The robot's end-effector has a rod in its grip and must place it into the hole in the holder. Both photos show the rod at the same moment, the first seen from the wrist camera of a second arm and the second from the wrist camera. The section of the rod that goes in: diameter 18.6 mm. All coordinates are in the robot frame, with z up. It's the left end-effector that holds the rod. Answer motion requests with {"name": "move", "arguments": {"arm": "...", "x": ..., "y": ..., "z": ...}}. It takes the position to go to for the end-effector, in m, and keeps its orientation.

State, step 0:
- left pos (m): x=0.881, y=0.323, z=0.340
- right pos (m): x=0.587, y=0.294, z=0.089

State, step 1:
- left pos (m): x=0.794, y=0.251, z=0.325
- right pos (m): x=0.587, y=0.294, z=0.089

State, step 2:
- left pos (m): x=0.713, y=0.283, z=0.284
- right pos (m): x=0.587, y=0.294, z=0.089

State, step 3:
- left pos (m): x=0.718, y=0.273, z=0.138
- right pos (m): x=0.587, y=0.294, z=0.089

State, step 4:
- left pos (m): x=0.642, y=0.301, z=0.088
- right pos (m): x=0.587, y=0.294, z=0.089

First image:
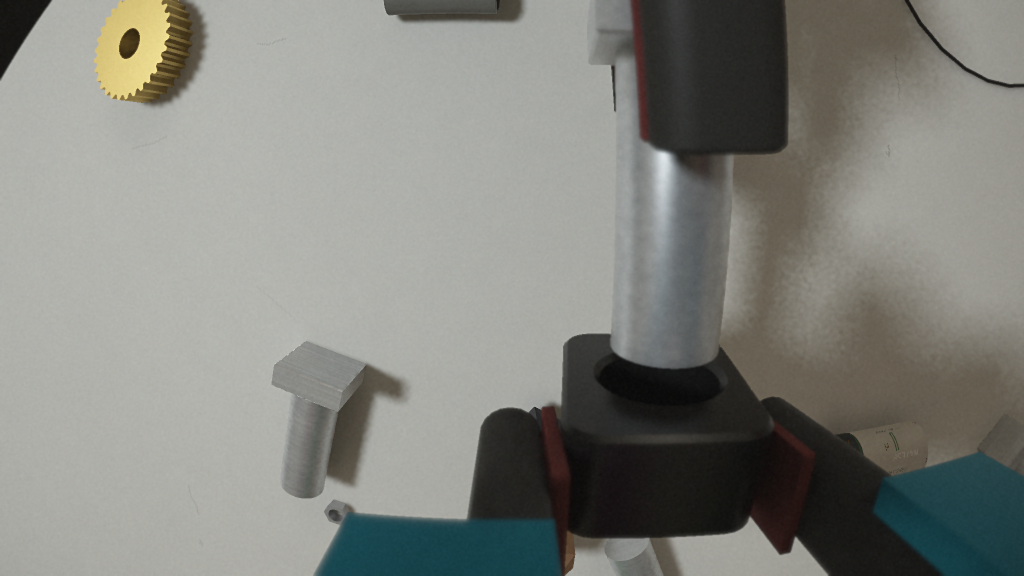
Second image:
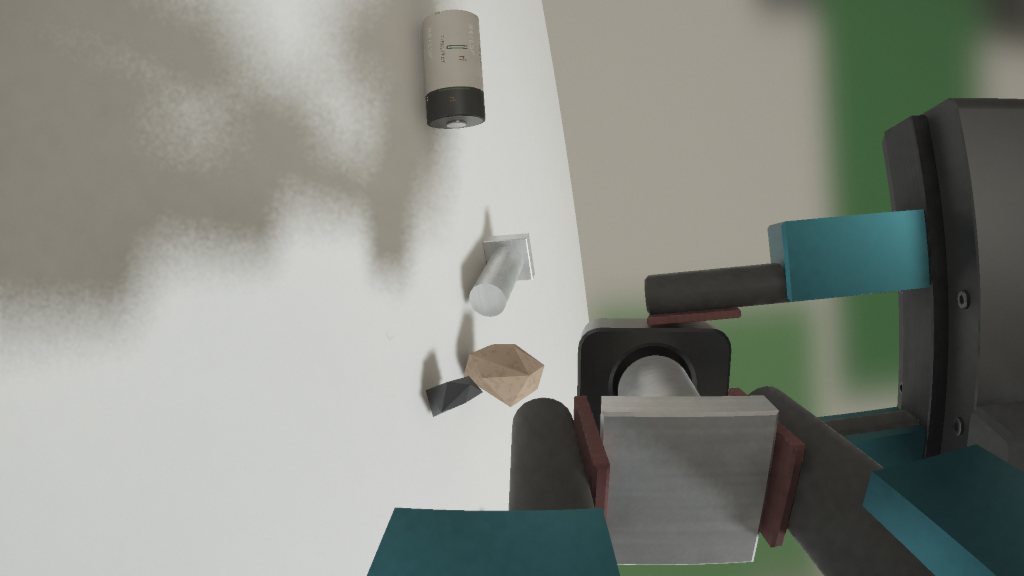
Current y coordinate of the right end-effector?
0.294 m
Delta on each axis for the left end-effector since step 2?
x=-0.071, y=0.018, z=-0.196
